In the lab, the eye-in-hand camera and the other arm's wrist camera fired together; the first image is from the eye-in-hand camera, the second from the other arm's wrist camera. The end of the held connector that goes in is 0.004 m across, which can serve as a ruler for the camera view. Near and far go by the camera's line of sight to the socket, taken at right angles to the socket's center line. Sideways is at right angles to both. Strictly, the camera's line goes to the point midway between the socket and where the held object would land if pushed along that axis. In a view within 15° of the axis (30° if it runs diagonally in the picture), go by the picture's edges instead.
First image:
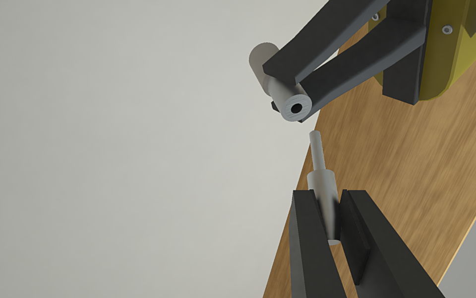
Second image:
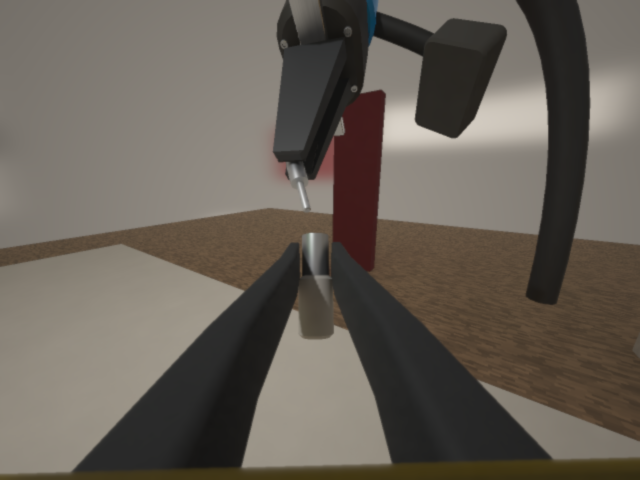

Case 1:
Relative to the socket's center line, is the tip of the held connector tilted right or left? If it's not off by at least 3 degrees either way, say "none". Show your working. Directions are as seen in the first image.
Tip at [314, 132]
30 mm back along its center line: [325, 208]
If it were straight, that would be at [352, 191]
The difference has a component of 32.7 px left
At about 3.21 px/mm, that's 32.7 / 3.21 = 10.2 mm
Its tail end leans asin(10.2 / 30) = 20° that way, so its tip points right
Final answer: Right

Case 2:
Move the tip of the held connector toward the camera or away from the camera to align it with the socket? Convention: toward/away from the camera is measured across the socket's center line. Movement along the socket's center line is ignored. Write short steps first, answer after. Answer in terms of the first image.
The first image: tip at [314, 132], socket at [296, 108]
The second image: tip at [307, 210], socket at [315, 235]
Let g be the gap along the axis, d the offset away from the first image's camera, and s the offset to the right in the first image
s ≈ 0.8 mm
In the first image it looks 11.0 mm out along the axis: 0.66 g + 0.75 d = 11.0
In the second image it looks 12.0 mm out along the axis: 0.97 g + 0.07 d + 0.21 s = 12.0
Solving: g = 11.9 mm, d = 4.2 mm
Final answer: Toward

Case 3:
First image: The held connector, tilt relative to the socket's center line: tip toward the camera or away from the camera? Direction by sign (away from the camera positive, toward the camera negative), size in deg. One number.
-8
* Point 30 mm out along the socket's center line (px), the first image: [329, 159]
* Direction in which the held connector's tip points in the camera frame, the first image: [0.00, -0.85, 0.53]
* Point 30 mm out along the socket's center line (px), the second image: [314, 177]
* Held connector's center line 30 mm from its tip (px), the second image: [295, 166]
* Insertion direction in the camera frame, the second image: [0.01, 0.98, -0.21]
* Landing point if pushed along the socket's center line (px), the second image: [307, 235]
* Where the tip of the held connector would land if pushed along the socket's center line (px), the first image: [302, 114]
